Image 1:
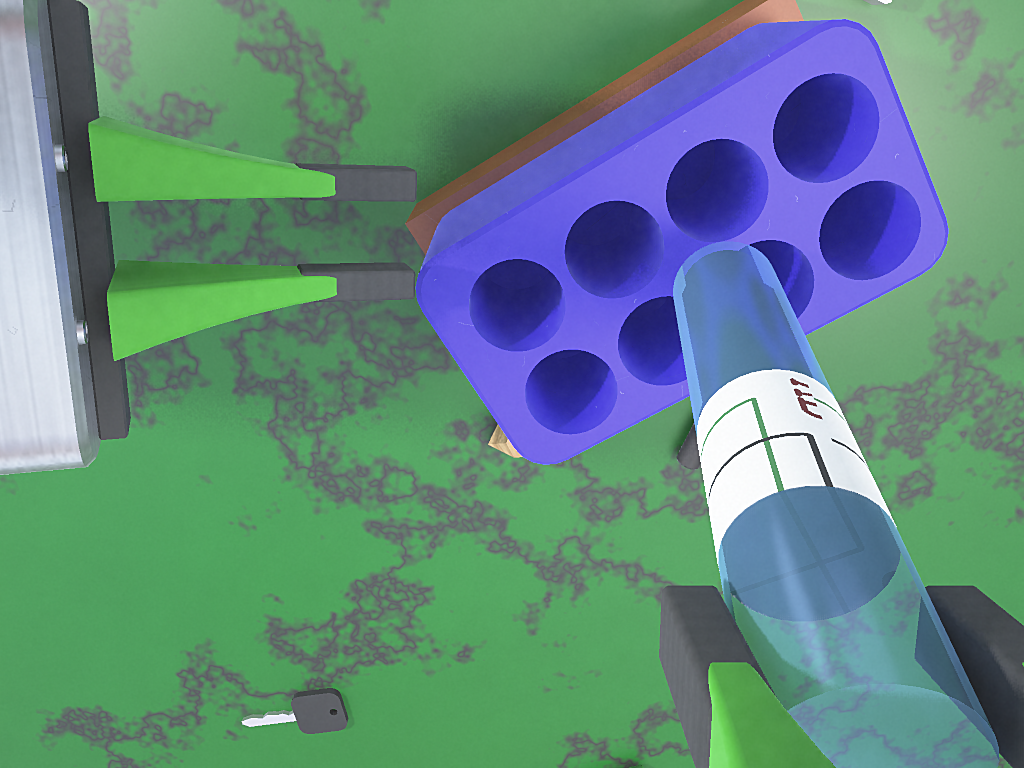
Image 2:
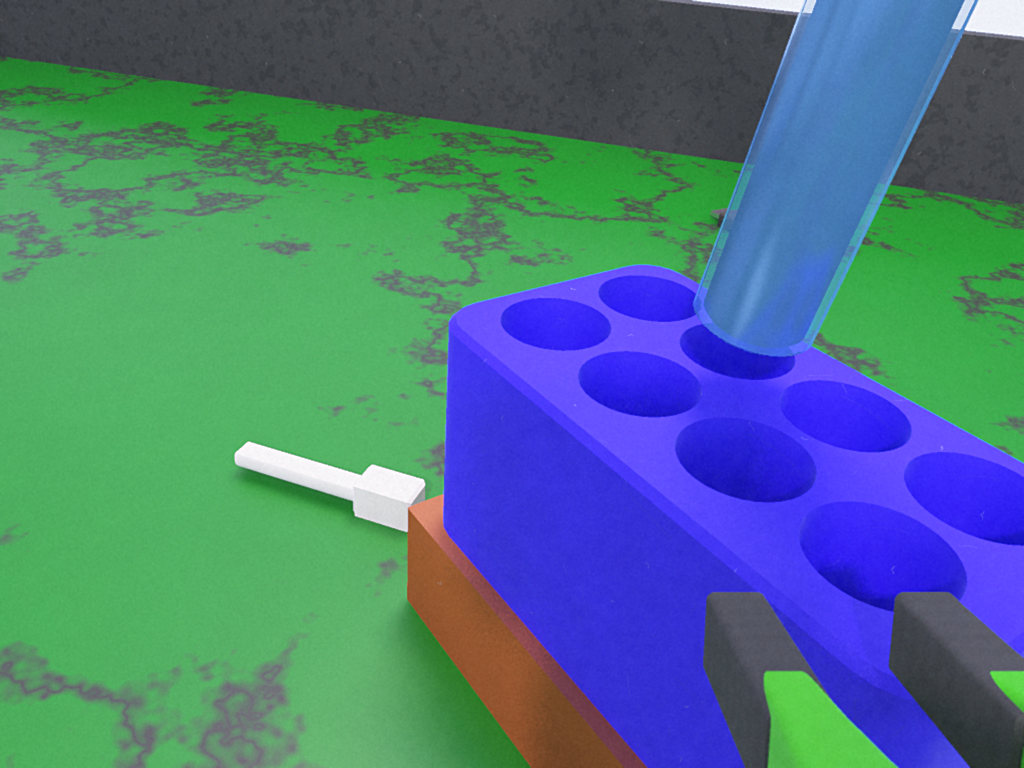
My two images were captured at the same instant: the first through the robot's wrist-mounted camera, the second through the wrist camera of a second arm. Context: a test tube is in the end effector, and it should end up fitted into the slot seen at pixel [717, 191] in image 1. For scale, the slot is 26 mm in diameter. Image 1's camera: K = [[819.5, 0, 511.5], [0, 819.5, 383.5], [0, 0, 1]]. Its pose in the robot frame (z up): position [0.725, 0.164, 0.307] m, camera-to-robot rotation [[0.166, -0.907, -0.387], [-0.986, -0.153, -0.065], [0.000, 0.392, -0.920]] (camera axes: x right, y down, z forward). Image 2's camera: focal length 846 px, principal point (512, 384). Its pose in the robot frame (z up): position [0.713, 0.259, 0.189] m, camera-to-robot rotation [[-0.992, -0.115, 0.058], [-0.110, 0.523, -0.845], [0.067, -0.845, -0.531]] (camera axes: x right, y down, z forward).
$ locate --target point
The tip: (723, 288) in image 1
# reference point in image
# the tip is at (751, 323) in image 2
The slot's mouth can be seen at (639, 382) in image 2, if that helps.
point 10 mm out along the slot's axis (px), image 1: (726, 199)
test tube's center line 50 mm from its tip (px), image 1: (754, 386)
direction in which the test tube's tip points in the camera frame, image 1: [0.11, -0.48, 0.87]
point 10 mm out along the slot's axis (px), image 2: (646, 340)
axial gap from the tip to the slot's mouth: 14.5 mm
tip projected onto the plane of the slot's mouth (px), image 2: (736, 384)
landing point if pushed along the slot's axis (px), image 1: (710, 272)
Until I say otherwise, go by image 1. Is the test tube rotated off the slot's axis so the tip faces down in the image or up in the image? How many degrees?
up, 6.0°
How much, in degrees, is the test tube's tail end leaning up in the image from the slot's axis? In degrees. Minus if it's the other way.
-6.0
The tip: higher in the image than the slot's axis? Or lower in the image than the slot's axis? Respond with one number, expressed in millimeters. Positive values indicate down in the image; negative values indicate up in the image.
20.9
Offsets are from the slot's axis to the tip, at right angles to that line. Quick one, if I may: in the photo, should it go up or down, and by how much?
Up, 20.9 mm
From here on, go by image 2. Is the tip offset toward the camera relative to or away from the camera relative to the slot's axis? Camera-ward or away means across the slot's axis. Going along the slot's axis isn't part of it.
away
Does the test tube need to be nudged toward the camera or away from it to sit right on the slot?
Toward it
